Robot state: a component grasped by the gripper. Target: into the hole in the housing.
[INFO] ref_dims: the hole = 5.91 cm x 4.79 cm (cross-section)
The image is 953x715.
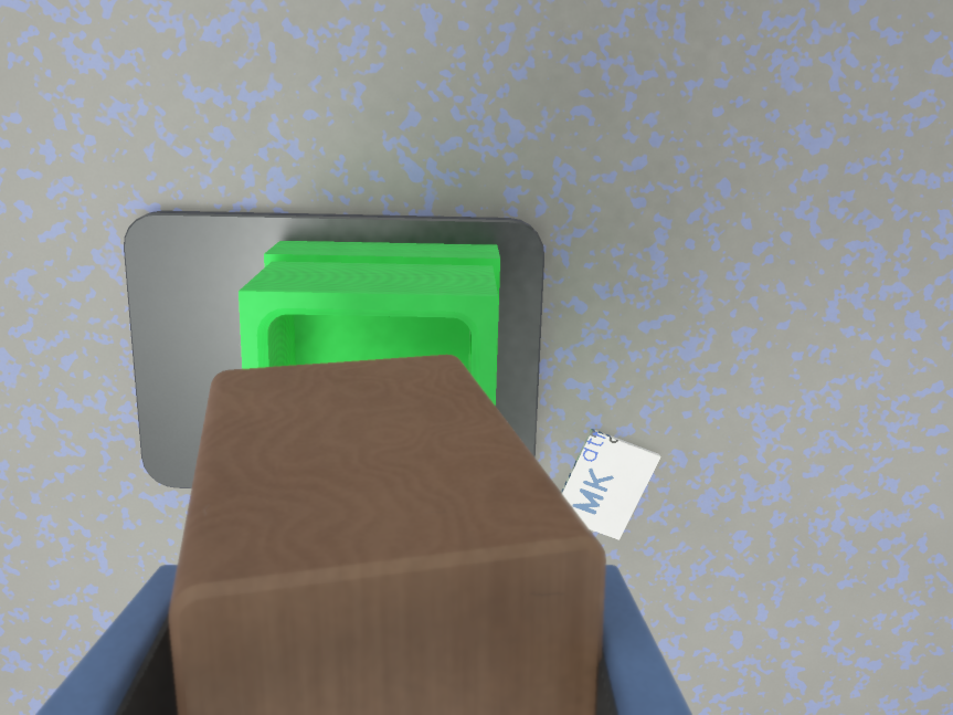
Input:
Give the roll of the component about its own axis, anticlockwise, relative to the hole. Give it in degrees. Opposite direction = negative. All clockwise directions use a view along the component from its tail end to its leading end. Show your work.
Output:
Across its leading end, its midline runs from (226, 516) to (457, 491)
Matched to the hole, that would run from (226, 514) to (457, 493)
So it's rolled about 1° anticlockwise
Final answer: 1
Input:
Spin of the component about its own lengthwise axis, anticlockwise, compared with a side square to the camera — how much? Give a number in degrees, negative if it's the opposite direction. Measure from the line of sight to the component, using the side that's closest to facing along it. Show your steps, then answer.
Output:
Across its leading end, its midline runs from (226, 516) to (457, 491)
Square to the camera, that would run from (229, 532) to (456, 476)
So it's rolled about 8° clockwise
Final answer: -8
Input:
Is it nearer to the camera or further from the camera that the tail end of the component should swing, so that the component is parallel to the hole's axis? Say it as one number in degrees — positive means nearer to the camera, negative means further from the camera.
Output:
-4
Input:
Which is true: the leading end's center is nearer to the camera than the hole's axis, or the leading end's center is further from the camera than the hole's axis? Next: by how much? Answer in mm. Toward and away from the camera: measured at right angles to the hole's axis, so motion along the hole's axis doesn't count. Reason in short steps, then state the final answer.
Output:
Leading end at (345, 503), hole at (369, 437)
Gap along the axis ≈ 44.7 mm
Pushed straight in, it lands at (371, 413)
Its miss has a component of 23.5 px nearer to the camera
Scale that way ≈ 3.89 px/mm
Offset = 23.5 / 3.89 = 6.0 mm
Final answer: nearer, 6.0 mm
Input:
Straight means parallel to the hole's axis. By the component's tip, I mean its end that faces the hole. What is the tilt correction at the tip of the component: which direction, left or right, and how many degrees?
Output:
Right, 12°
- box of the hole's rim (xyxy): [264, 316, 472, 548]
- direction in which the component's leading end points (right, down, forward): [-0.23, -0.24, 0.94]
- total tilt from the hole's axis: 13°
